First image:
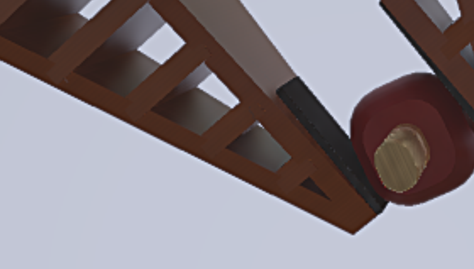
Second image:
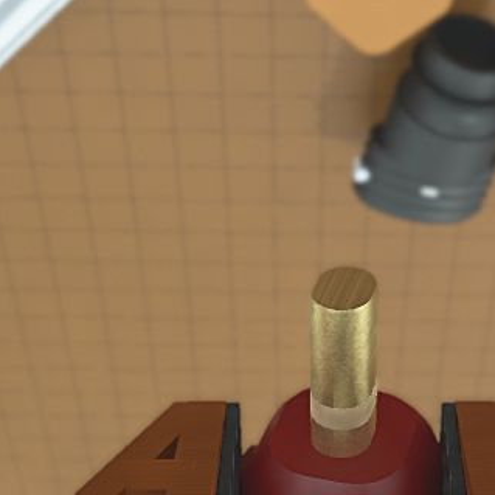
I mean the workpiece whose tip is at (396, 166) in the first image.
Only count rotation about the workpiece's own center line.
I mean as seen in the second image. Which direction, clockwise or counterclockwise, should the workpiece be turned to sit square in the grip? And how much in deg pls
counterclockwise, 15°
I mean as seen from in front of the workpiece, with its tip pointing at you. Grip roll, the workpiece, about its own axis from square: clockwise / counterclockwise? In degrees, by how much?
clockwise, 15°
